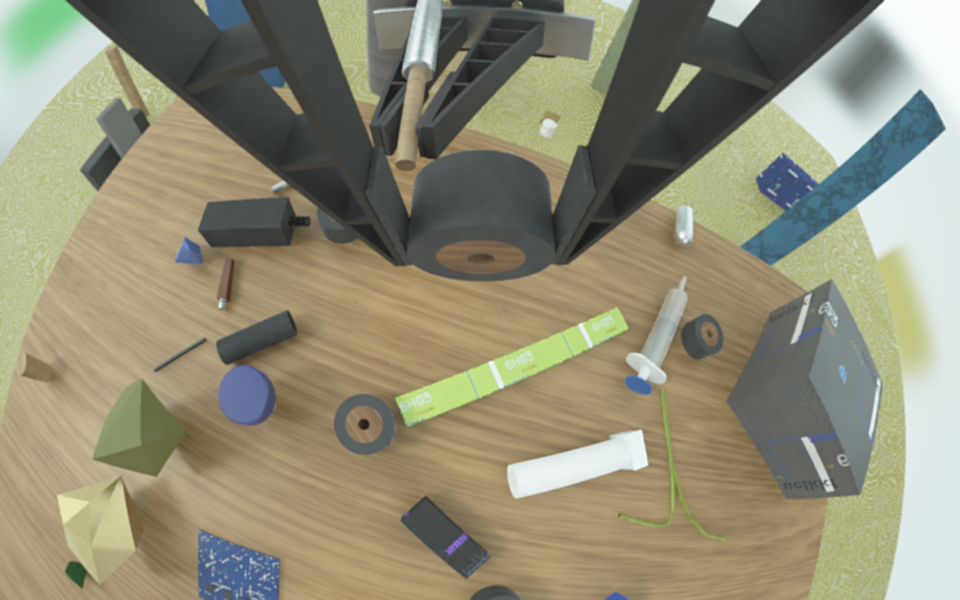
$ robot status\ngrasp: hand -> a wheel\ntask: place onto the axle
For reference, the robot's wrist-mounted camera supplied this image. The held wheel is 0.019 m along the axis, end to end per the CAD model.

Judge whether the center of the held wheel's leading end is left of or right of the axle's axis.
right
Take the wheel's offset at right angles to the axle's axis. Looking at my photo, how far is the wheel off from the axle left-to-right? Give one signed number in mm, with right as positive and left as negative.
+19.2 mm
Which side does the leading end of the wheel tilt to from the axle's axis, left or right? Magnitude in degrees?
1° right
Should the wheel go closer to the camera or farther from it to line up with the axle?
Closer
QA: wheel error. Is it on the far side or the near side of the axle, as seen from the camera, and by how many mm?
Far side, 5.8 mm
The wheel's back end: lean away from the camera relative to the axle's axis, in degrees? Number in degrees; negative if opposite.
-1
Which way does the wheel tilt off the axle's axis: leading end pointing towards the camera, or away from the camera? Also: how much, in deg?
1° away
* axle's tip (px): (405, 165)
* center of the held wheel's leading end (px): (481, 189)
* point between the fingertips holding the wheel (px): (481, 246)
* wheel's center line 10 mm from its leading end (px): (481, 224)
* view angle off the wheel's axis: 57°
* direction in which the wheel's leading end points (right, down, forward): [0.01, -0.97, 0.26]
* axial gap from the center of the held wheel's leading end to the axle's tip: 2.7 mm
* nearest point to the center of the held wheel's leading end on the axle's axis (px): (404, 174)
